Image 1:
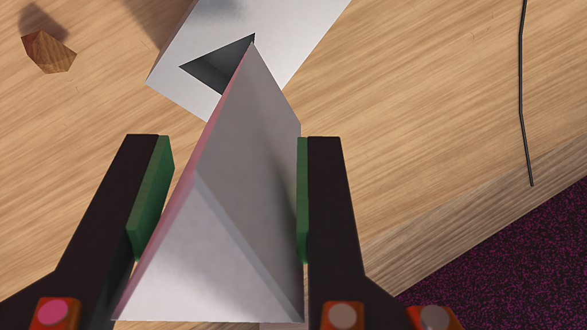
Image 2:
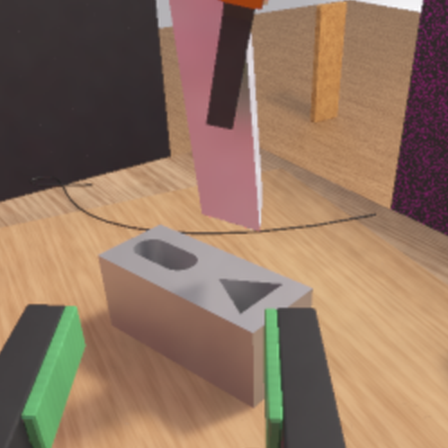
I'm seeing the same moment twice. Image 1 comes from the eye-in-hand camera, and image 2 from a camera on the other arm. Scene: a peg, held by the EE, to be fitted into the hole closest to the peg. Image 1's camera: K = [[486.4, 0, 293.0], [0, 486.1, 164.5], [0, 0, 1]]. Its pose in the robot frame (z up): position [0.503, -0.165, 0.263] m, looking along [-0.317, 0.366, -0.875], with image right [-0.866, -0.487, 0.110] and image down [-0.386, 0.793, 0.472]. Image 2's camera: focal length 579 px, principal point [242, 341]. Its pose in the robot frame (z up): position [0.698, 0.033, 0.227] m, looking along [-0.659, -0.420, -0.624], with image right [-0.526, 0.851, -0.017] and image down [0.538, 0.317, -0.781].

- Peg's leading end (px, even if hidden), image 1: [253, 96]
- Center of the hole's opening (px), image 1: [227, 71]
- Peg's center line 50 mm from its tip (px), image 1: [238, 149]
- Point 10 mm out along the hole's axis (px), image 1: [226, 78]
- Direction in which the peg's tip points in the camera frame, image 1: [0.01, -0.42, 0.91]
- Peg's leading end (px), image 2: [241, 214]
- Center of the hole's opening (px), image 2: [247, 291]
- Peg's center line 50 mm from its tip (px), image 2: [232, 118]
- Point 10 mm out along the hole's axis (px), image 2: [247, 275]
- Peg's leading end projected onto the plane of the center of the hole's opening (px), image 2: [242, 281]
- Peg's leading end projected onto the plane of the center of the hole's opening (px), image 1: [250, 64]
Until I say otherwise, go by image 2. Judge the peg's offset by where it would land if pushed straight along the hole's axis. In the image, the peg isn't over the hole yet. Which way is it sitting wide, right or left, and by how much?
Left, 2.4 mm
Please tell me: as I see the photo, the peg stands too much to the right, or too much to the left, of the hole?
Too much to the left
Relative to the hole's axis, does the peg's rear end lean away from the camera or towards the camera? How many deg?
Towards, 7°
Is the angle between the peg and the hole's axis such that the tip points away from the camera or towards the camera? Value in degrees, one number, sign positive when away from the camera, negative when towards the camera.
7
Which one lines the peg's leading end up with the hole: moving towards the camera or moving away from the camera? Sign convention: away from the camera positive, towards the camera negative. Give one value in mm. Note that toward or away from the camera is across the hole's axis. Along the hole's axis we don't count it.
-10.4
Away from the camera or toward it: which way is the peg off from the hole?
away
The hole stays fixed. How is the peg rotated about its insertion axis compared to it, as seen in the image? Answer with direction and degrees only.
counterclockwise 37 degrees
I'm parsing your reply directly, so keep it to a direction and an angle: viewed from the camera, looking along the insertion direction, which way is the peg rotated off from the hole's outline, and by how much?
counterclockwise 37°
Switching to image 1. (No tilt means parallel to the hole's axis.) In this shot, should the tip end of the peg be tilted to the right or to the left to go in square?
It should be tilted to the left.
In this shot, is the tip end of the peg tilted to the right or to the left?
It's tilted to the right.
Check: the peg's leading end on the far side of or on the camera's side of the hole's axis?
Camera's side
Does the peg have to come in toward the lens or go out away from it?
out
